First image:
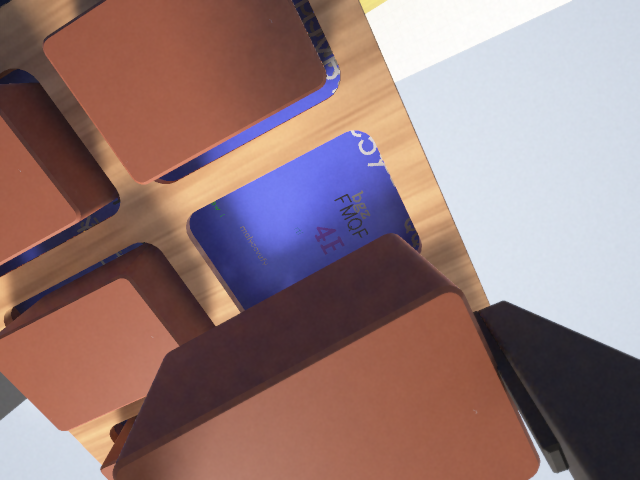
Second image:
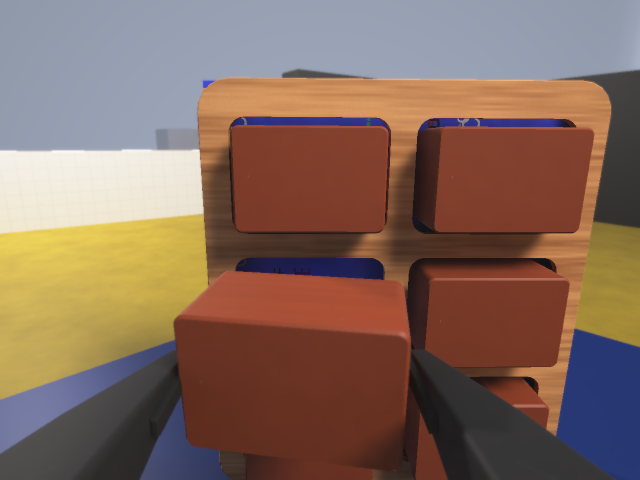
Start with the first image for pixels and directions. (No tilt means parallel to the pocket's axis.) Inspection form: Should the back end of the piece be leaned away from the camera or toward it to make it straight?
The back end should be leaned 7.3° away from the camera.
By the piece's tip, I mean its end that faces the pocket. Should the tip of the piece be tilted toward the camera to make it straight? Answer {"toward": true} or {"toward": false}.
{"toward": true}
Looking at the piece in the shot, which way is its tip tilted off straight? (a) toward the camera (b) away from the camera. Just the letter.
b
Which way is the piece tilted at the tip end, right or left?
Left
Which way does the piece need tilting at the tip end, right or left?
Right
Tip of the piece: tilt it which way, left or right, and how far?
6.7° to the right
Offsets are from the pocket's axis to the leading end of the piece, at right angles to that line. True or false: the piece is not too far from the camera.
False
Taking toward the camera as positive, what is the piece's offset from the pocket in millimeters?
-11 mm
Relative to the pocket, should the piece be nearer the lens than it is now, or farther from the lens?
Nearer
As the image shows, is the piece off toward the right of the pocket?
Yes
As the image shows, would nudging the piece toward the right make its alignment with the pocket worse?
Yes
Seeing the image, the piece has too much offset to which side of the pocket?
The right
